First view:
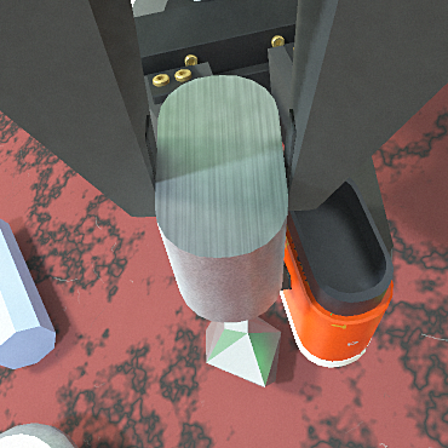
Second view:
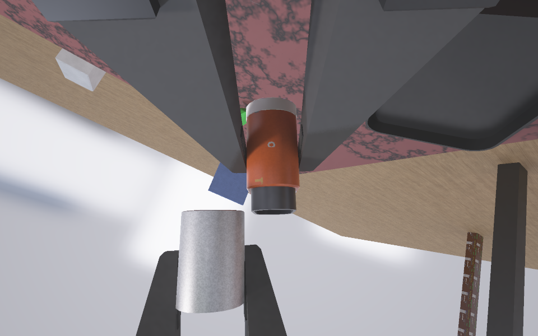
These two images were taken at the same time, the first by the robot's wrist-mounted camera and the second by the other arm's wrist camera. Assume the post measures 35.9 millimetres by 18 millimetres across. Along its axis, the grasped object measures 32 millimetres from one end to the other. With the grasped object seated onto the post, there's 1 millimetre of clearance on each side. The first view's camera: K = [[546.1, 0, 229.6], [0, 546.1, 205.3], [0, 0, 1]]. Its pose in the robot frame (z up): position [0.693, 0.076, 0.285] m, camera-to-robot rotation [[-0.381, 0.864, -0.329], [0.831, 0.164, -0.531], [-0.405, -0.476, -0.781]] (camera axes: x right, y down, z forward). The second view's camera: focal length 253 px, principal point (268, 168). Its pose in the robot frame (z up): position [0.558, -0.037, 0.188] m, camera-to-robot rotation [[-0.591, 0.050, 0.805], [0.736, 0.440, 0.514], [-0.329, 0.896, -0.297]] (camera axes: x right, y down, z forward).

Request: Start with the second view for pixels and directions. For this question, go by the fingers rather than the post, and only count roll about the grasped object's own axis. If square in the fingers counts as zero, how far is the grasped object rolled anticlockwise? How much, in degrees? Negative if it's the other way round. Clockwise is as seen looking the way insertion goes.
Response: 0
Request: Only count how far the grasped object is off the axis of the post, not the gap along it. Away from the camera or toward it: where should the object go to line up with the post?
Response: Away from it
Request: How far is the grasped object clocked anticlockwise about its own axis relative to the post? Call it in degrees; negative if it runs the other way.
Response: -12
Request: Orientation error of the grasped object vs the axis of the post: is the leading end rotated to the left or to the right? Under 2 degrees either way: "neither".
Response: neither
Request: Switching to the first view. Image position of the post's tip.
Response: (337, 230)
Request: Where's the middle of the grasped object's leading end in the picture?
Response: (228, 238)
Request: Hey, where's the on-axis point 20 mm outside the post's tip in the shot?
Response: (348, 182)
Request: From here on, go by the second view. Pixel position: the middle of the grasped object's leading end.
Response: (214, 213)
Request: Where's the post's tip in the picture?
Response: (273, 212)
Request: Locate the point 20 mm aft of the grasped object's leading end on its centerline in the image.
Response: (212, 264)
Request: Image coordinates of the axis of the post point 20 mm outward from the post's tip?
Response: (274, 261)
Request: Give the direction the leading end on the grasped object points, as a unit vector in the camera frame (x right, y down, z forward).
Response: [-0.02, -0.97, 0.24]
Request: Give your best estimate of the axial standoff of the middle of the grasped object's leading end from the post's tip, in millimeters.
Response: 0.2
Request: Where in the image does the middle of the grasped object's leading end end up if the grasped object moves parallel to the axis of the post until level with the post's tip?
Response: (214, 213)
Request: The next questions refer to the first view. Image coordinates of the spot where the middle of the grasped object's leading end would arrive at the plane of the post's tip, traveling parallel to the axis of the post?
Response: (228, 238)
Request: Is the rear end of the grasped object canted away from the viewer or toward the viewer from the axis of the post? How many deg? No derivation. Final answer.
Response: 0 degrees
